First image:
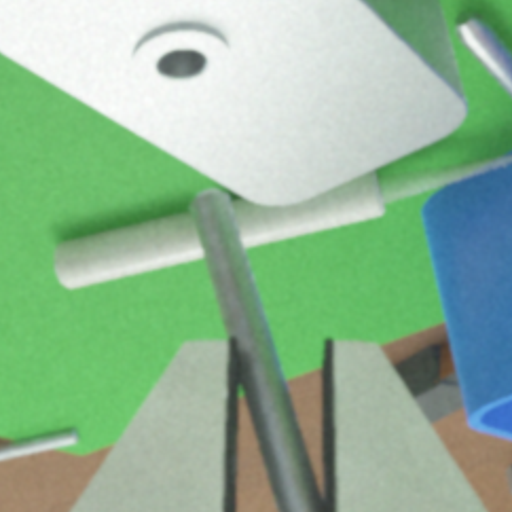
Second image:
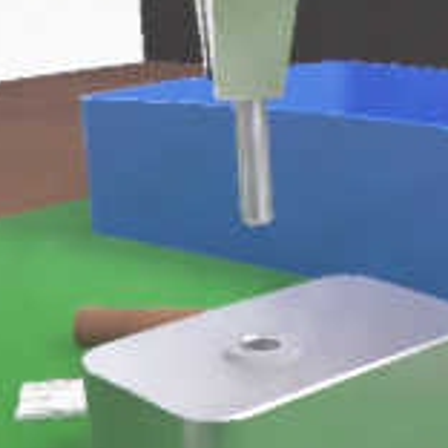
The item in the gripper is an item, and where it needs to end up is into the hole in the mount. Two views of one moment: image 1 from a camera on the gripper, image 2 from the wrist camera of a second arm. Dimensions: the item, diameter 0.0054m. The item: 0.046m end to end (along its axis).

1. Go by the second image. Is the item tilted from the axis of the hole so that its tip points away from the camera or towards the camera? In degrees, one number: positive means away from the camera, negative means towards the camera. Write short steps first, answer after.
If it were straight, the item would be seen about 76° from end-on
It's seen about 85° from end-on
Its back end leans 85 - 76 = 9° away from the camera, so its tip points towards the camera
Answer: -9
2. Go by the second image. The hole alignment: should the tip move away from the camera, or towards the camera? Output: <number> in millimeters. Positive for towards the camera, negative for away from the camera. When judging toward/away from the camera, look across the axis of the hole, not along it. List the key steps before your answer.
The second image: tip at (257, 223), hole at (261, 342)
The first image: tip at (207, 196), hole at (182, 64)
Let g be the gap along the axis, d the offset away from the second image's camera, and s the offset to the right in the second image
s ≈ -0.1 mm
In the second image it looks 20.9 mm out along the axis: 0.93 g + 0.36 d = 20.9
In the first image it looks 1.4 mm across the axis (right is positive): 0.99 d - 0.11 s = 1.4
Solving: g = 21.9 mm, d = 1.4 mm
Answer: 1.4
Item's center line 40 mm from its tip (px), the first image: (294, 487)
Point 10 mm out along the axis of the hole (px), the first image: (188, 123)
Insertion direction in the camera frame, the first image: [-0.12, -0.88, 0.47]
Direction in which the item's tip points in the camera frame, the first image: [-0.27, -0.85, 0.46]
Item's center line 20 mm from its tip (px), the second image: (250, 109)
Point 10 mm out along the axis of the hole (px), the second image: (259, 290)
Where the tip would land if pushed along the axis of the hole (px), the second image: (260, 340)
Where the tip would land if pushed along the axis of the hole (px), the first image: (192, 64)
